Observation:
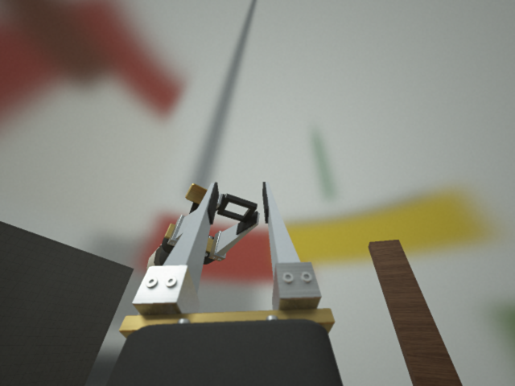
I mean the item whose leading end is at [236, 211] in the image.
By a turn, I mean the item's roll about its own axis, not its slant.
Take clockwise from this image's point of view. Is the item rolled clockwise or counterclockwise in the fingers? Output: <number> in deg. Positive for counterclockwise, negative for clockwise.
13.1
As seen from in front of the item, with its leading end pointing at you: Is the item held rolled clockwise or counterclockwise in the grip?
counterclockwise
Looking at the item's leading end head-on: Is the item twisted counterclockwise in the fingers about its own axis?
yes
